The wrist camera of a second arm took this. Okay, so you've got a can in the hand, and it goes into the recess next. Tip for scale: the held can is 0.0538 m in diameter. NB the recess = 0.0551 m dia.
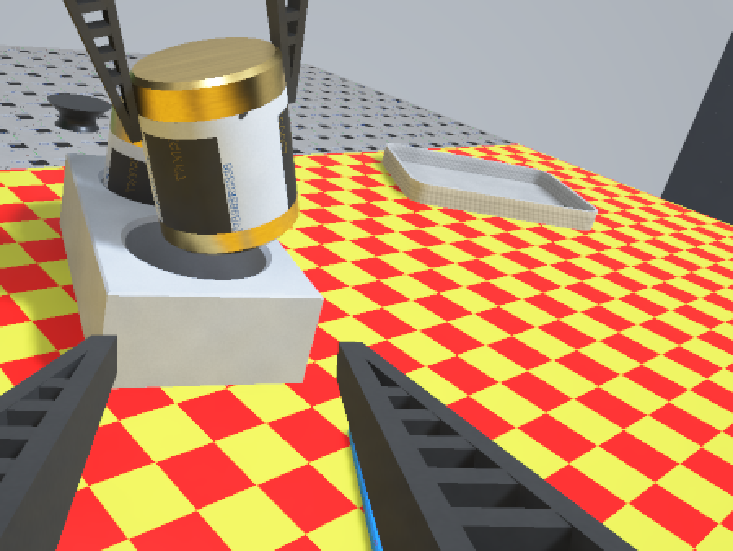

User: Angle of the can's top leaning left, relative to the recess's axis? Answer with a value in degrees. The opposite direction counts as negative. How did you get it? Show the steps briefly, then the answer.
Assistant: Lower end at (230, 221)
50 mm back along its center line: (210, 97)
If it were straight, that would be at (255, 94)
The difference has a component of 43.3 px left
At about 2.81 px/mm, that's 43.3 / 2.81 = 15.4 mm
Its top leans asin(15.4 / 50) = 18° that way, so its lower end points right
Answer: 18
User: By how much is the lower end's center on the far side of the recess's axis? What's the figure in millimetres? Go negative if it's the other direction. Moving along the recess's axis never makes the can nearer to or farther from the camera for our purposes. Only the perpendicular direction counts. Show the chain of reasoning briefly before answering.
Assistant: Lower end at (230, 221), recess at (197, 244)
Gap along the axis ≈ 10.5 mm
Pushed straight in, it lands at (225, 246)
Its miss has a component of 3.4 px to the far side
Scale that way ≈ 1.02 px/mm
Offset = 3.4 / 1.02 = 3.3 mm
Answer: 3.3
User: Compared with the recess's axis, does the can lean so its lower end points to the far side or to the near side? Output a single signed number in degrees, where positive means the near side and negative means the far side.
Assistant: -7
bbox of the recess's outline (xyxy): [125, 216, 266, 277]
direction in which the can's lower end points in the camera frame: [0.12, 0.86, 0.50]
